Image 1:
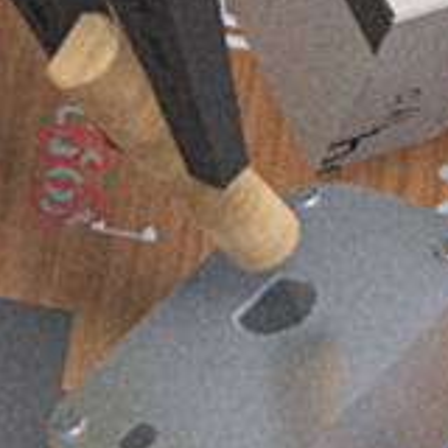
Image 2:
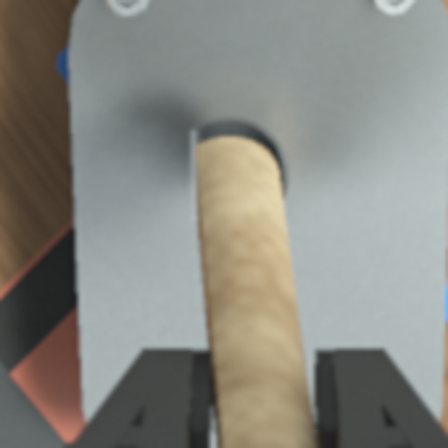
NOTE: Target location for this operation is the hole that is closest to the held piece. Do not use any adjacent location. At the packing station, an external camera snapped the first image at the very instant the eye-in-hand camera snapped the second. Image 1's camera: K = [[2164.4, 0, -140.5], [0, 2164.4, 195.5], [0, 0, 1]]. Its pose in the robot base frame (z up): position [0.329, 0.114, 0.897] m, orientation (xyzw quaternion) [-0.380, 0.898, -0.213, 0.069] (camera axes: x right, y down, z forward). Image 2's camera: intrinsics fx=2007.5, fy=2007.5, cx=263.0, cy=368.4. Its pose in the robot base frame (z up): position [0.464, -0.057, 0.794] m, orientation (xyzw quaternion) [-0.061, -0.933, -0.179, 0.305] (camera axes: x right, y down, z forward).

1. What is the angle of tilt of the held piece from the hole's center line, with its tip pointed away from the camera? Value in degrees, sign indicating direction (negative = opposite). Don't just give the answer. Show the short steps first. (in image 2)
If it were straight, the held piece would be seen about 16° from end-on
It's seen about 37° from end-on
Its back end leans 37 - 16 = 21° further from the camera, so its tip points nearer to the camera
Answer: -21

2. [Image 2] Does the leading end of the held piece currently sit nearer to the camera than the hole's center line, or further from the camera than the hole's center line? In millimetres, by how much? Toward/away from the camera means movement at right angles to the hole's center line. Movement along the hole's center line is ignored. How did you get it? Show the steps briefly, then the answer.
Image 2: tip at (225, 176), hole at (229, 174)
Image 1: tip at (266, 240), hole at (274, 303)
Let g be the gap along the axis, d the offset away from image 2's camera, and s the offset to the right in image 2
s ≈ -0.3 mm
In image 2 it looks 0.1 mm out along the axis: 0.28 g + 0.96 d = 0.1
In image 1 it looks 7.7 mm out along the axis: 0.76 g - 0.33 d - 0.56 s = 7.7
Solving: g = 8.8 mm, d = -2.5 mm
Answer: 2.5 mm nearer

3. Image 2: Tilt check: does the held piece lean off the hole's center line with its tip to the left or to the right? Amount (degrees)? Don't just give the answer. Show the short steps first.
Tip at (225, 176)
30 mm back along its center line: (251, 409)
If it were straight, that would be at (218, 290)
The difference has a component of 40.1 px to the right
At about 13.31 px/mm, that's 40.1 / 13.31 = 3.0 mm
Its back end leans asin(3.0 / 30) = 6° that way, so its tip points to the left
Answer: 6° left
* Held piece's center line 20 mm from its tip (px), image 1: (193, 165)
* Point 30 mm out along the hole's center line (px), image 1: (203, 123)
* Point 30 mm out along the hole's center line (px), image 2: (223, 282)
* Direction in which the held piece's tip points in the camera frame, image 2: [-0.08, -0.67, 0.74]
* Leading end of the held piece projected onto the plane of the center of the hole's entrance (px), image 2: (227, 148)
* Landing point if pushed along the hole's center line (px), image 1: (285, 290)

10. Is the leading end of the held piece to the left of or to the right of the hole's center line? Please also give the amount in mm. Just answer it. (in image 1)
1.9 mm right

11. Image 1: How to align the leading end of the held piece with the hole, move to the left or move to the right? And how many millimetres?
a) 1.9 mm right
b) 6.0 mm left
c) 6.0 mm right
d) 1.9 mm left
d
